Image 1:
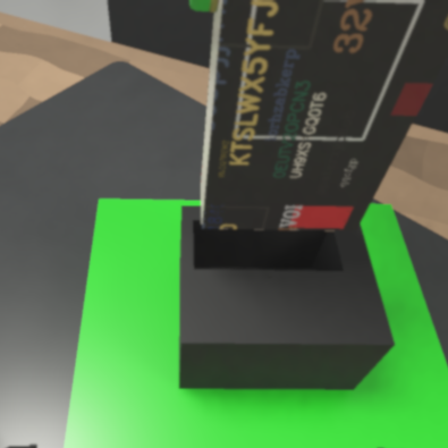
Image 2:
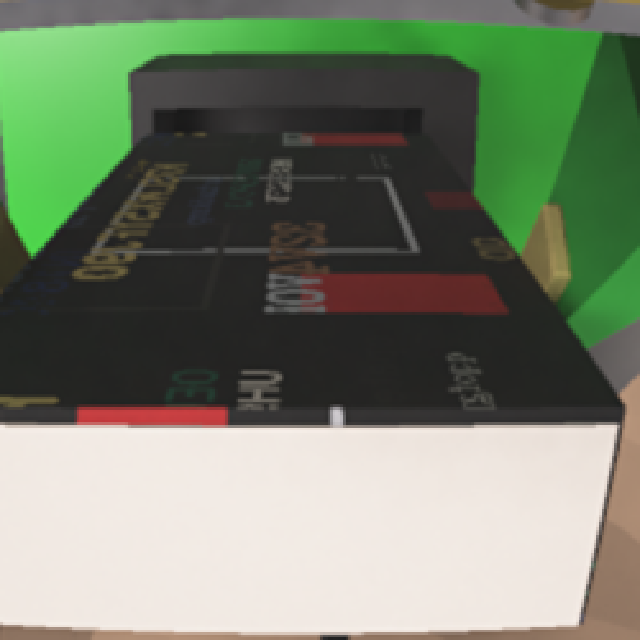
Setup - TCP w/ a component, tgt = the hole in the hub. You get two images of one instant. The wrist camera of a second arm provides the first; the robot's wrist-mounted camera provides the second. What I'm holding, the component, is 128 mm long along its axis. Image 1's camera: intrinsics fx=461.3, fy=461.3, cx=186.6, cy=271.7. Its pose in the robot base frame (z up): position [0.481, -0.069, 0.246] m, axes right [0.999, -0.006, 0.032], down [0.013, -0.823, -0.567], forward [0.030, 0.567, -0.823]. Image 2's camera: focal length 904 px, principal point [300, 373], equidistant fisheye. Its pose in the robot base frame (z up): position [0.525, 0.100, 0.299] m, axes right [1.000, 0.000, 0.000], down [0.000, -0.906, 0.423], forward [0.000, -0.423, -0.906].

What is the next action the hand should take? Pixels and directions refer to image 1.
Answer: It's lined up and straight, so push it straight in.
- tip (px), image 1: [275, 209]
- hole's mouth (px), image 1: [265, 244]
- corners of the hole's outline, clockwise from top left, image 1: [192, 219], [331, 222], [343, 271], [193, 269]
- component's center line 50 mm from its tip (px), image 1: [306, 100]
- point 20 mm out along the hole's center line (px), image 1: [274, 214]
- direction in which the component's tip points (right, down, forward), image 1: [-0.03, 0.57, 0.82]
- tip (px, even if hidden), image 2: [285, 184]
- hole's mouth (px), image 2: [287, 163]
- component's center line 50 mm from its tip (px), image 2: [281, 254]
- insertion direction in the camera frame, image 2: [0.00, -0.42, 0.91]
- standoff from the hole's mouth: 23 mm
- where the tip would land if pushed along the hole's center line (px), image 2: [287, 163]
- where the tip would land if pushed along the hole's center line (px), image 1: [265, 244]
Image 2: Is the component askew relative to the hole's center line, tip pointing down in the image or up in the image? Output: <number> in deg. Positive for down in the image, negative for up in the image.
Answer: 0
